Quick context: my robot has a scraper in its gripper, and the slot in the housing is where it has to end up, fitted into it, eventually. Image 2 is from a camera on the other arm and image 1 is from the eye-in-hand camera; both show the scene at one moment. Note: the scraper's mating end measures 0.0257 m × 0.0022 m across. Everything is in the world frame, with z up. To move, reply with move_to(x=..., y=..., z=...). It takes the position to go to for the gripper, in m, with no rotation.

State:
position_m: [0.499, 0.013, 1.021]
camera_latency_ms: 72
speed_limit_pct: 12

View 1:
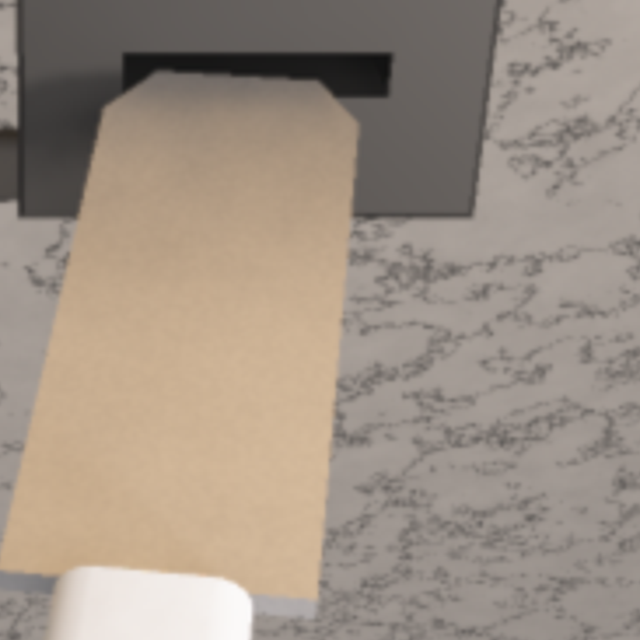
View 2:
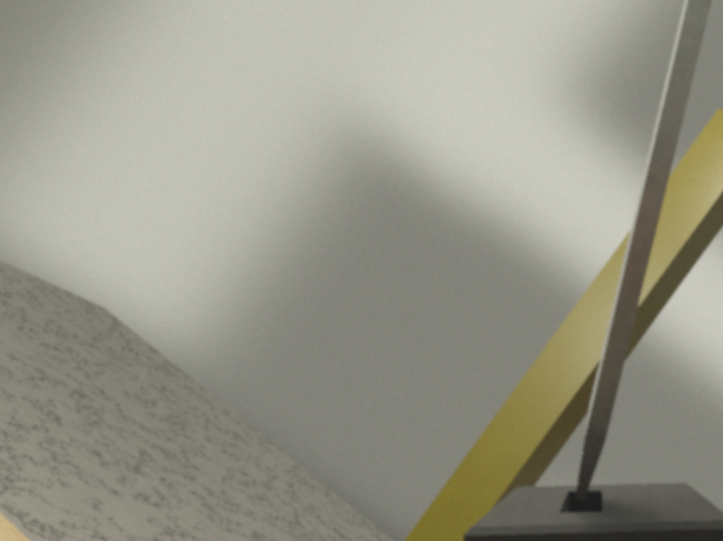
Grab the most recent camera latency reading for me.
72 ms
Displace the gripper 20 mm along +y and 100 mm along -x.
move_to(x=0.399, y=0.033, z=1.021)
